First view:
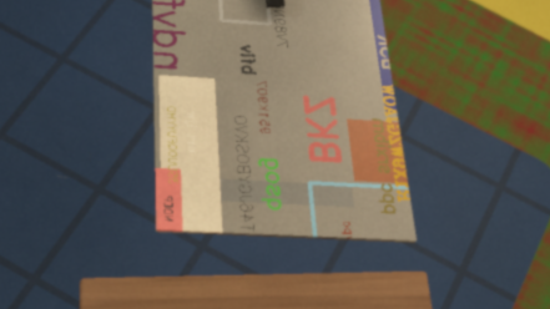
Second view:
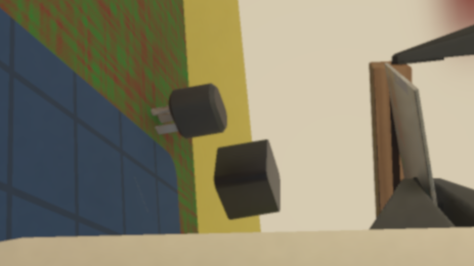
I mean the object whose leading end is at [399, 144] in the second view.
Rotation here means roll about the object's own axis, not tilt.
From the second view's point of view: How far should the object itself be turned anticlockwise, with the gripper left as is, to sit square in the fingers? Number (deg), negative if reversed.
-9
